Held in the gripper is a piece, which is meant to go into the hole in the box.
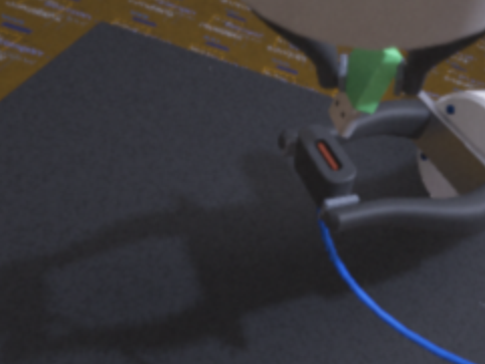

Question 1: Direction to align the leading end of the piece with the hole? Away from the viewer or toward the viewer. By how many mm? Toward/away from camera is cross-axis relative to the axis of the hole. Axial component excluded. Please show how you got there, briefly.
Tip at (338, 123), hole at (327, 154)
Gap along the axis ≈ 12.0 mm
Pushed straight in, it lands at (333, 148)
Its miss has a component of 6.6 px away from the viewer
Scale that way ≈ 1.97 px/mm
Offset = 6.6 / 1.97 = 3.4 mm
Answer: Toward, 3.4 mm
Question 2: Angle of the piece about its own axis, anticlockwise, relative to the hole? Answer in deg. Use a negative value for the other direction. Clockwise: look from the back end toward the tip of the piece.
-14
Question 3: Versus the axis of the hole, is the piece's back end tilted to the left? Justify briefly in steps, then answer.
Tip at (338, 123)
20 mm back along its center line: (364, 76)
If it were straight, that would be at (347, 77)
The difference has a component of 16.7 px to the right
At about 3.04 px/mm, that's 16.7 / 3.04 = 5.5 mm
Its back end leans asin(5.5 / 20) = 16° that way, so its tip points to the left
Answer: No
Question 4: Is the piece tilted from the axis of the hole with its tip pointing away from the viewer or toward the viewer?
Toward
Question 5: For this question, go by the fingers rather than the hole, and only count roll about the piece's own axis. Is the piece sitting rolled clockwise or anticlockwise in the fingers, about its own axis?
Anticlockwise
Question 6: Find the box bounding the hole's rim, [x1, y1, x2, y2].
[313, 138, 343, 170]
